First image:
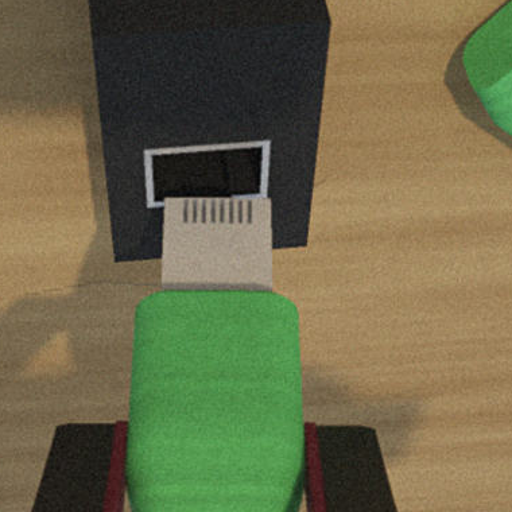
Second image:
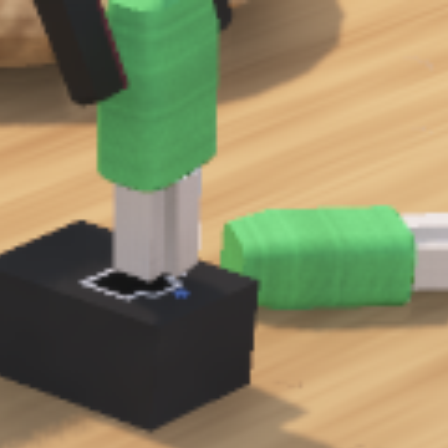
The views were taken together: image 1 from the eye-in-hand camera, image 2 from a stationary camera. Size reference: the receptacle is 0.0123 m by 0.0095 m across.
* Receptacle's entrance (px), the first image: (207, 174)
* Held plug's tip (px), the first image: (217, 217)
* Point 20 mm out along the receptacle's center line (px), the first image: (229, 313)
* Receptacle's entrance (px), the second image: (132, 278)
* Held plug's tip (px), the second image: (156, 260)
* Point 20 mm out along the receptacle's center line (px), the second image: (143, 144)
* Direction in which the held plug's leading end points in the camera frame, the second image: [0.07, 0.78, 0.62]
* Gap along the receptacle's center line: 3.4 mm
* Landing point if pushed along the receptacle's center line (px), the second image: (154, 283)
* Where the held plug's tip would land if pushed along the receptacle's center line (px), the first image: (214, 195)
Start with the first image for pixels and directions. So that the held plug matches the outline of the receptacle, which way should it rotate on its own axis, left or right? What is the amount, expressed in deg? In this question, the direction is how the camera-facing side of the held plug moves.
0.1° right
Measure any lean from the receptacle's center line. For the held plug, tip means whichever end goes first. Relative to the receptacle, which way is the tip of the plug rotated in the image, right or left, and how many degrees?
Right, 7.1 degrees
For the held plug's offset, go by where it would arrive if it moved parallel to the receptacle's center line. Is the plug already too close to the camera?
No
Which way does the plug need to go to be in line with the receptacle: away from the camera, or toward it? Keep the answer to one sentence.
It needs to go toward the camera.
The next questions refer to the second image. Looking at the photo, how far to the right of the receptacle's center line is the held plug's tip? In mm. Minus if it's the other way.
3.2
